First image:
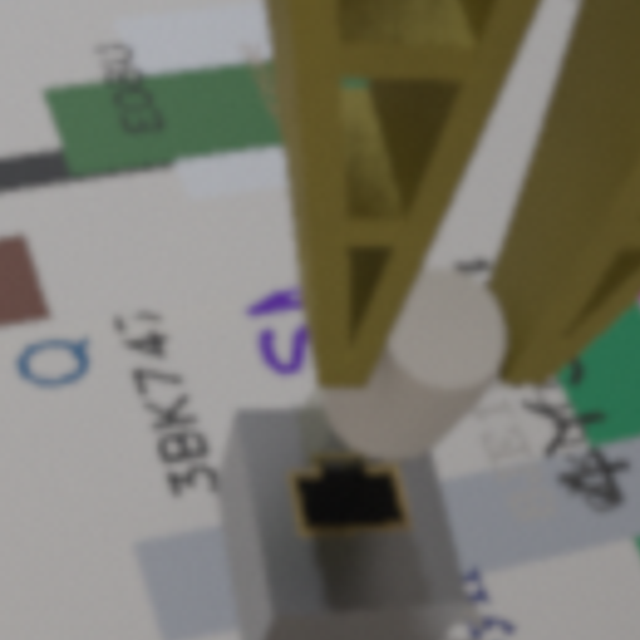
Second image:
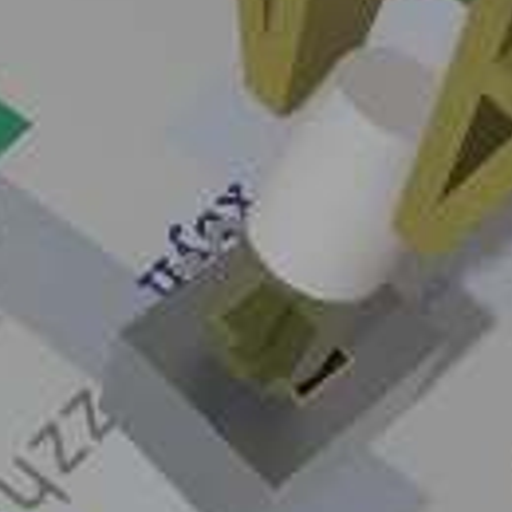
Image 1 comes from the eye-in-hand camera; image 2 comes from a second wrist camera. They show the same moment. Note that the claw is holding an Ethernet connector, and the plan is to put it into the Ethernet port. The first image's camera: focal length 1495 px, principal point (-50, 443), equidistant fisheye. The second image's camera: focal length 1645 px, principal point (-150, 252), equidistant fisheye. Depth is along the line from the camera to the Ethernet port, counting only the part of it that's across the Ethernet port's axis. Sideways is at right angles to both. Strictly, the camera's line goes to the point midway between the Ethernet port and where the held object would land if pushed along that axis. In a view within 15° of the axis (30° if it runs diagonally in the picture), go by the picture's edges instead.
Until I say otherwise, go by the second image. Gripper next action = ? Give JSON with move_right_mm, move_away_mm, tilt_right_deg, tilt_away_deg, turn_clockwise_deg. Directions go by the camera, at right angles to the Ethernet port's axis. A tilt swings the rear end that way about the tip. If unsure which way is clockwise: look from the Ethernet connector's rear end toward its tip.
{"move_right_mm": 2.2, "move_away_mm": 5.0, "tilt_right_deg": -6, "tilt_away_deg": -14, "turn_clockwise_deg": -2}

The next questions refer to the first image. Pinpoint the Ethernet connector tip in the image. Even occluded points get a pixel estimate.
(348, 439)

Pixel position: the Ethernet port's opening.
(349, 500)

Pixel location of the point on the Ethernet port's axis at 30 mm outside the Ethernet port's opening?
(414, 344)

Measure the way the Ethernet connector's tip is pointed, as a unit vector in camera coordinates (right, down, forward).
[-0.02, 0.30, 0.95]

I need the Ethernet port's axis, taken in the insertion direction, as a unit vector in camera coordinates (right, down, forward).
[0.01, 0.54, 0.84]

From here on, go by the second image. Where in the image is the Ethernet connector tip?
(257, 346)

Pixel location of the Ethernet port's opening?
(284, 338)

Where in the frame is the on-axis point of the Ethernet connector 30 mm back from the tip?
(380, 131)

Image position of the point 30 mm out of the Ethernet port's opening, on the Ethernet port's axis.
(355, 168)

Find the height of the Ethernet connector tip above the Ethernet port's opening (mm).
4.3 mm

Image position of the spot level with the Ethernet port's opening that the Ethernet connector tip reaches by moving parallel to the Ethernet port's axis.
(248, 367)

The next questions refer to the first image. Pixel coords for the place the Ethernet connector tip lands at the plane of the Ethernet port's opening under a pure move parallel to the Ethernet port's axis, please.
(340, 459)

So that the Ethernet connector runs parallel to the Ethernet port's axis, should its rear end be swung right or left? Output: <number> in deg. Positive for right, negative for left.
-8

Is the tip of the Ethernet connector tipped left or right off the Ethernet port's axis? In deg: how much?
left, 8°
